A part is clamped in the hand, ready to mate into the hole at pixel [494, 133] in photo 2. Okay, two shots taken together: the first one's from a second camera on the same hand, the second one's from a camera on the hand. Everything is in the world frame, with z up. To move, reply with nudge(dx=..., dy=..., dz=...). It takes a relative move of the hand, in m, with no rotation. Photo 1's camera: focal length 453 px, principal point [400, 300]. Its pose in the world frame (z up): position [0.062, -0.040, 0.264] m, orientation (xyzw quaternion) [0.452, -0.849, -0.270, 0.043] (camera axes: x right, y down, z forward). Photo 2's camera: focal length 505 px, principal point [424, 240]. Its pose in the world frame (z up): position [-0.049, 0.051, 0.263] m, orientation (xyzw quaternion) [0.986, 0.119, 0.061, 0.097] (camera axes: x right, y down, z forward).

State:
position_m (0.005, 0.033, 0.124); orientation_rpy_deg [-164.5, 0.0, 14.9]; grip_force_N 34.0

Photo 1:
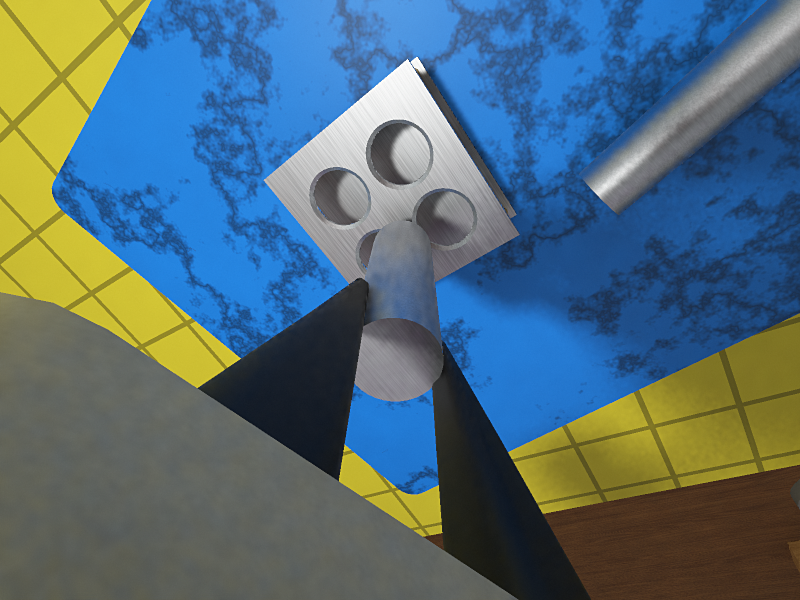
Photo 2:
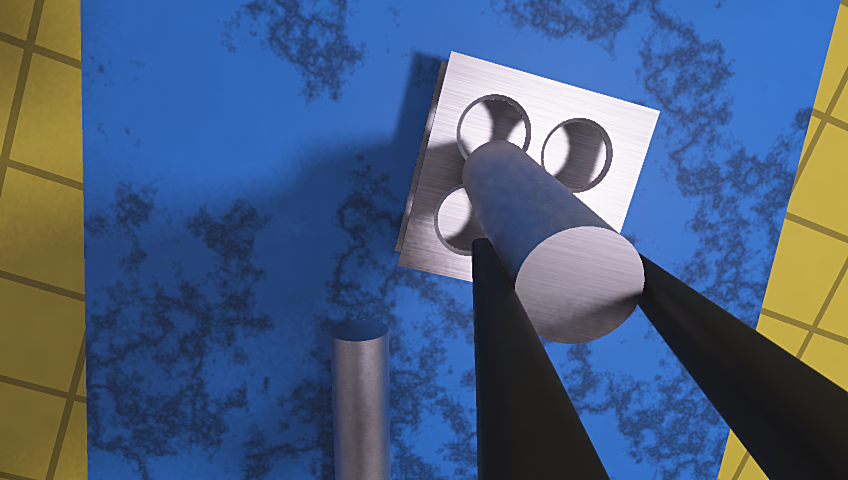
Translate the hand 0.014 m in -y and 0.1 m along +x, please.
nudge(dx=0.100, dy=-0.014, dz=0.000)
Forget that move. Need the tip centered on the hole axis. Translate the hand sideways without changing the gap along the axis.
nudge(dx=-0.003, dy=0.017, dz=0.000)
